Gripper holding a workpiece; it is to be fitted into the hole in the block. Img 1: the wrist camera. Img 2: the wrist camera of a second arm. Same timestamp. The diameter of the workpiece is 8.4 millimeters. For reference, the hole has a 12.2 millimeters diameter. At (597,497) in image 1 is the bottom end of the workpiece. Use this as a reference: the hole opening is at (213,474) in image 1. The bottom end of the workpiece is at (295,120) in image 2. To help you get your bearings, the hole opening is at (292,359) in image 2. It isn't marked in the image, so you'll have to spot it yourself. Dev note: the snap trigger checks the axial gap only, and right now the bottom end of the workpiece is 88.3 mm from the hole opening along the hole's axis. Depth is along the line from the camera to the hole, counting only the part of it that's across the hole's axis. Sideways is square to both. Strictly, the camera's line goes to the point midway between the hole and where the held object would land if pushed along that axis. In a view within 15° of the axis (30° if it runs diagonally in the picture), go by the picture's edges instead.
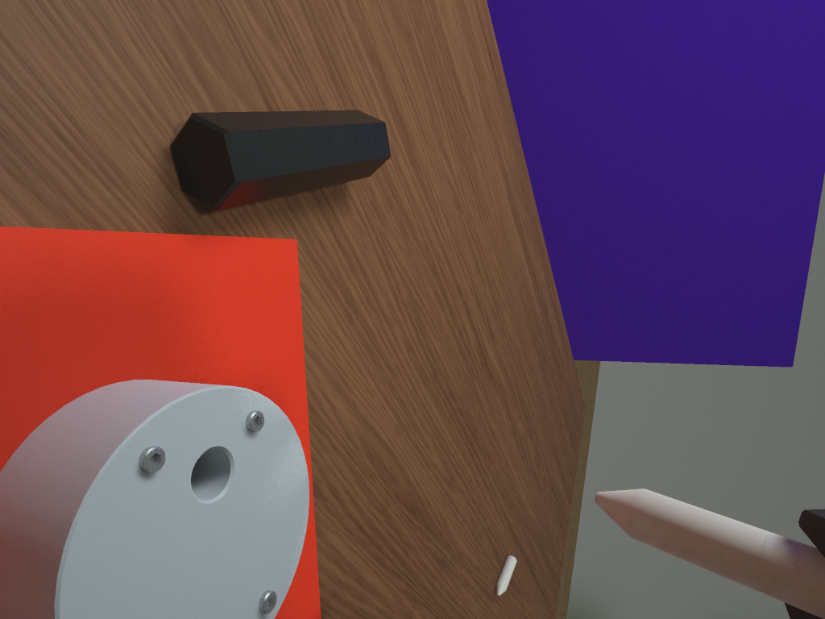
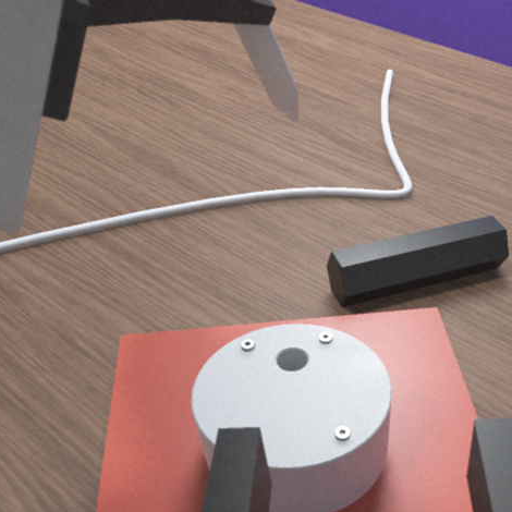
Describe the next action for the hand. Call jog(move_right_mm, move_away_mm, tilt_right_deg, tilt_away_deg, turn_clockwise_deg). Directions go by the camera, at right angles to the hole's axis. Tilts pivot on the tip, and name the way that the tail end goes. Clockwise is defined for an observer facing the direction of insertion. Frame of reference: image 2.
jog(-7.5, -5.3, 21, 5, 0)
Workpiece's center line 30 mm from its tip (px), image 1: (798,574)
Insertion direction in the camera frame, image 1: [-0.88, 0.01, 0.47]
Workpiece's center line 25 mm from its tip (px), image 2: (255,32)
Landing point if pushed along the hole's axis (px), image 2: (310,348)
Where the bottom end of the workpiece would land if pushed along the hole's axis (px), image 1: (235,444)
